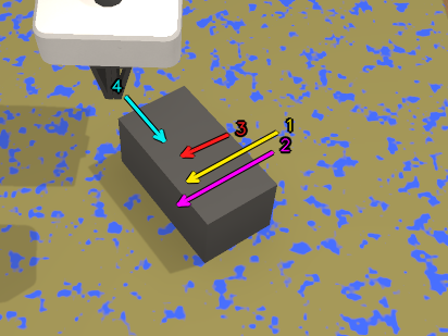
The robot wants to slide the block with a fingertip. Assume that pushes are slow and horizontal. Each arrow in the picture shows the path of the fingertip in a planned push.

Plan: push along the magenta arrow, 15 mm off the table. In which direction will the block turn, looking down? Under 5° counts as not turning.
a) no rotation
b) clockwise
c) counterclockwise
b
